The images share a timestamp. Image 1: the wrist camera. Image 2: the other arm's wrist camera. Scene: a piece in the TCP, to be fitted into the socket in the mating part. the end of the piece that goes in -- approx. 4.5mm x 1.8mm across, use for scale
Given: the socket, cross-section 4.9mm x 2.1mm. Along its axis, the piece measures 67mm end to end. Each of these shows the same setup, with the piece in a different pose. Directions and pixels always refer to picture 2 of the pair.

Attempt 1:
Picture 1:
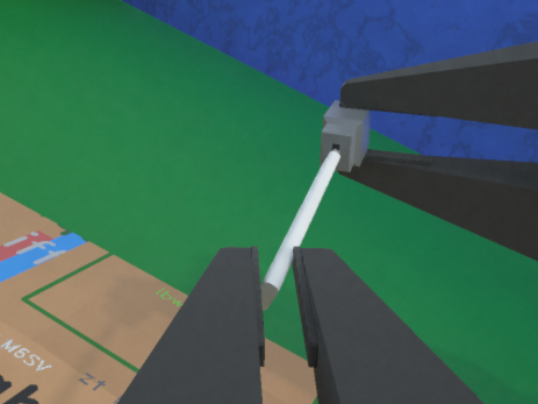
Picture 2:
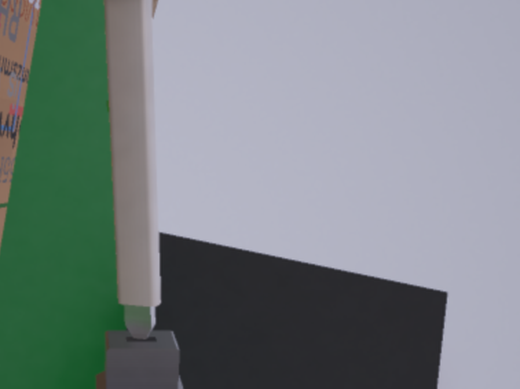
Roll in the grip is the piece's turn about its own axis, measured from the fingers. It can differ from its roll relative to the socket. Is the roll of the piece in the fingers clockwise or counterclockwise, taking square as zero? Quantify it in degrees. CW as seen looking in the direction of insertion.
clockwise, 25 deg

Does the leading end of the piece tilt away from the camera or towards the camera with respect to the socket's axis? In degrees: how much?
away, 1 deg

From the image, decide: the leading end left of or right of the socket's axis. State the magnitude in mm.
left, 0.1 mm

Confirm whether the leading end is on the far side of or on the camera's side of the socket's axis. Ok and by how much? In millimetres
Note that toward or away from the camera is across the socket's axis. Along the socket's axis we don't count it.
0.0 mm

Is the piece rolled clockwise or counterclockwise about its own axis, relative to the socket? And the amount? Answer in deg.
clockwise, 26 deg

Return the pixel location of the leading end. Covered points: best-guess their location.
[140, 337]

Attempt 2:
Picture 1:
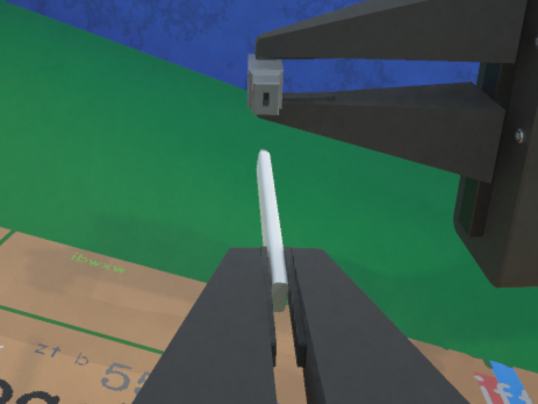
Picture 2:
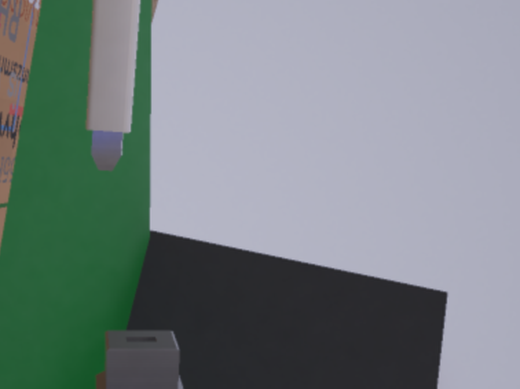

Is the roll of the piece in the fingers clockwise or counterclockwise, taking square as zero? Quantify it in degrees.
clockwise, 6 deg

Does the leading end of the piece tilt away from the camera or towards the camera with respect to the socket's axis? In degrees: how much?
away, 1 deg

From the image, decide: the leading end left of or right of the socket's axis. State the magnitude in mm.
left, 6.1 mm

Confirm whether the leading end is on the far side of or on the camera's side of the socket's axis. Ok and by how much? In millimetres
far side, 1.6 mm

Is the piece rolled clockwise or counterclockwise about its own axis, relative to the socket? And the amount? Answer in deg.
clockwise, 6 deg

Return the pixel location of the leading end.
[105, 170]

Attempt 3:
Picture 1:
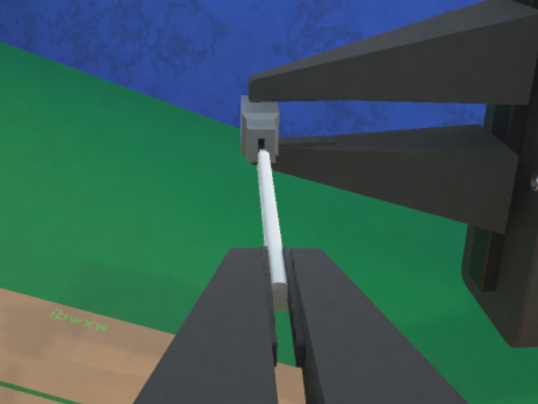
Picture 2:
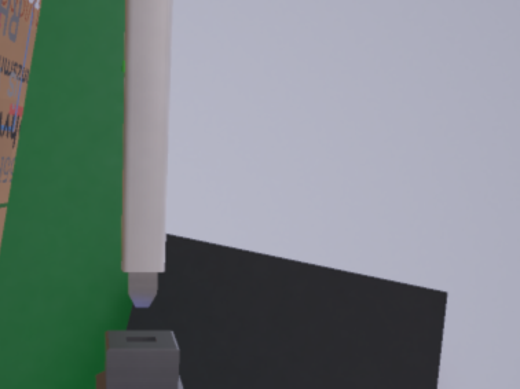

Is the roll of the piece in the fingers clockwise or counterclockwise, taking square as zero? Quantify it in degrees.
0 deg

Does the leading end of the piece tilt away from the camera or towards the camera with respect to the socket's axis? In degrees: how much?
0 deg

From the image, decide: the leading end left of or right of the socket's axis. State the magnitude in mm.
0.0 mm

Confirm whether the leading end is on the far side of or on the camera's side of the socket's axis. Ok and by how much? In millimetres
0.0 mm

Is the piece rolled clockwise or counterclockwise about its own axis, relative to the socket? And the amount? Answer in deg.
0 deg

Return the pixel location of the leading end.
[141, 306]
